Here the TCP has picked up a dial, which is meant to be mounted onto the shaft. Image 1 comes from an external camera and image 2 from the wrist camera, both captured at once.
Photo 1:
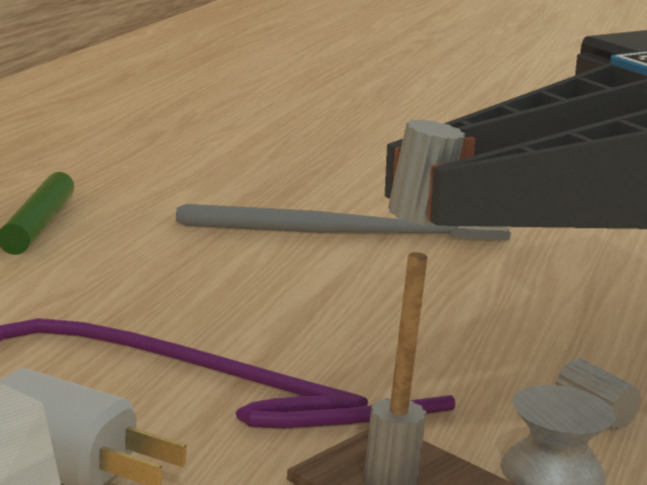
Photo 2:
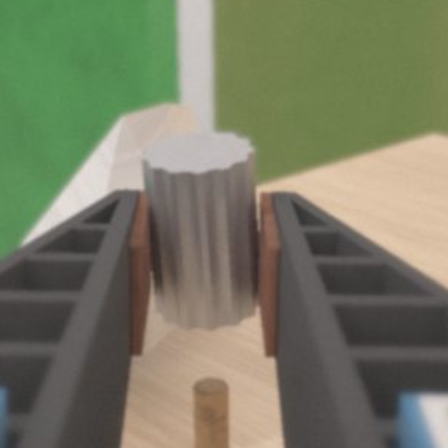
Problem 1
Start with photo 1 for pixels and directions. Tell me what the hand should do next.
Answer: Swing the dial's tail end 6° left, pivoting on its bottom. Shift the dial 1.6 mm right and 1.3 mm away from the camera. Then push it straight on.
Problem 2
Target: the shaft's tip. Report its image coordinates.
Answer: (417, 255)
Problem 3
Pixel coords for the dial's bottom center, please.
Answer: (416, 214)
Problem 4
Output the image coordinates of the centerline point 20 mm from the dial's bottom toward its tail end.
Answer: (433, 139)
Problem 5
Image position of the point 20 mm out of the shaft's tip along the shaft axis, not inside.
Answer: (427, 180)
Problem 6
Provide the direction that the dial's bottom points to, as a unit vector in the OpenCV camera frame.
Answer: [-0.19, 0.92, 0.35]
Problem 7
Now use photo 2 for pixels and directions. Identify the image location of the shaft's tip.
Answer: (210, 384)
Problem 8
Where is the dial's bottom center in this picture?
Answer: (208, 303)
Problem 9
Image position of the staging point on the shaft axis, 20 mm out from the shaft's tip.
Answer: (208, 250)
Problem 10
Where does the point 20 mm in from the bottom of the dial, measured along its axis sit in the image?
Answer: (198, 169)
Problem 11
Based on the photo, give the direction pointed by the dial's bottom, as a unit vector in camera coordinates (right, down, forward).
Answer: [0.07, 0.91, 0.42]
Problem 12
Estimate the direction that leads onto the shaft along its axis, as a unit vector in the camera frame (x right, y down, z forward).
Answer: [0.02, 0.94, 0.34]
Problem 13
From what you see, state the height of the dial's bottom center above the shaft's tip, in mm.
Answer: 11.3 mm
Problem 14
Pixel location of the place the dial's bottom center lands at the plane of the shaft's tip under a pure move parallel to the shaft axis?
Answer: (210, 377)
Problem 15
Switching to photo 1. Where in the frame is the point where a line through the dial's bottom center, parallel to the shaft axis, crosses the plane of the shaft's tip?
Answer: (411, 256)
